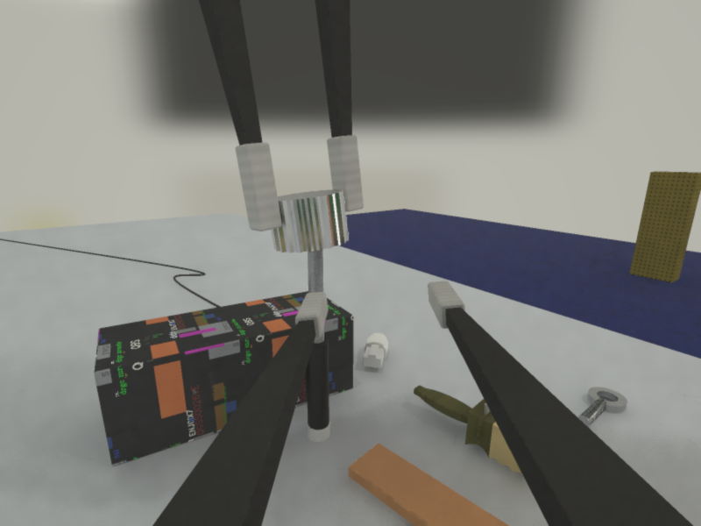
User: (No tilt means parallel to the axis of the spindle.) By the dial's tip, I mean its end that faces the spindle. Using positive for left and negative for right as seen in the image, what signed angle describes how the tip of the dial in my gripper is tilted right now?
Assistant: -7°
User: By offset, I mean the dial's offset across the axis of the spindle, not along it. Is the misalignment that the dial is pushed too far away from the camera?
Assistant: No
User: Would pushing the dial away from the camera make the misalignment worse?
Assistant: No
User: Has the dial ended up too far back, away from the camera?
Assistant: No
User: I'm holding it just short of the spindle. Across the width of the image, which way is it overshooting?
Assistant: To the left.
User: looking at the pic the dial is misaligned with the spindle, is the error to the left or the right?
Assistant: to the left
